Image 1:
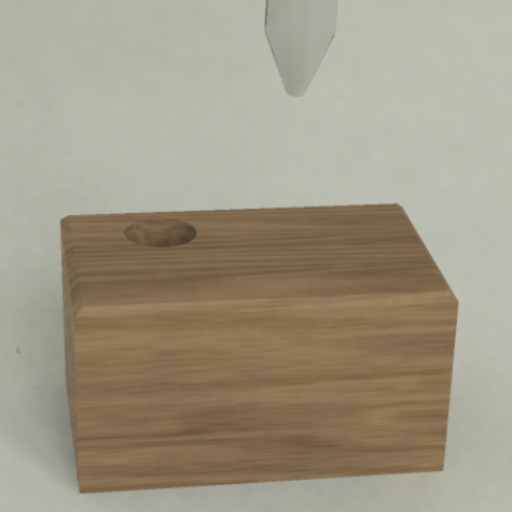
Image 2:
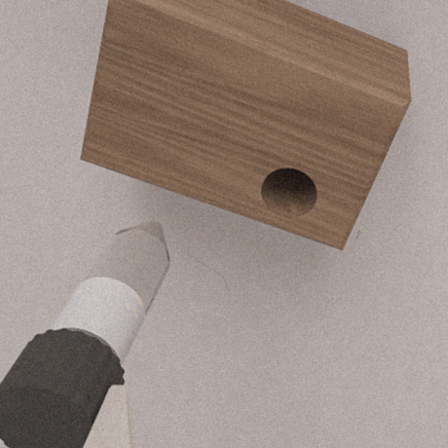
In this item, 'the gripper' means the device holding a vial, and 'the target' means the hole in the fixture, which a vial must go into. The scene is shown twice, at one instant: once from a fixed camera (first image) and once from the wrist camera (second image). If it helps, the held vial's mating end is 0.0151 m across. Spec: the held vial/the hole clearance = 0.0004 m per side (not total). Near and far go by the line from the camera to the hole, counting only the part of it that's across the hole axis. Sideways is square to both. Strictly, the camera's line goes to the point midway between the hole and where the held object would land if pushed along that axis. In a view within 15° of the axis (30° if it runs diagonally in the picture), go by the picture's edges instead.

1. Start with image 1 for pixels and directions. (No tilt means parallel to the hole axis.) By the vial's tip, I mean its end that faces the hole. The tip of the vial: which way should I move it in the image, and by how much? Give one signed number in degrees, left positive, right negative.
-2°

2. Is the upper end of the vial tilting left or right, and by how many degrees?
Right, 2 degrees

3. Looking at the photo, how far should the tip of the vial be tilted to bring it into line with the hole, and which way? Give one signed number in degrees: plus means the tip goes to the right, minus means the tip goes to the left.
2°

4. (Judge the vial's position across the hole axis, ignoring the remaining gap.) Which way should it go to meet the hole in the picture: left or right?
Left

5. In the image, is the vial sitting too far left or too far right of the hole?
Right

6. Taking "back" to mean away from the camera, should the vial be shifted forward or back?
forward
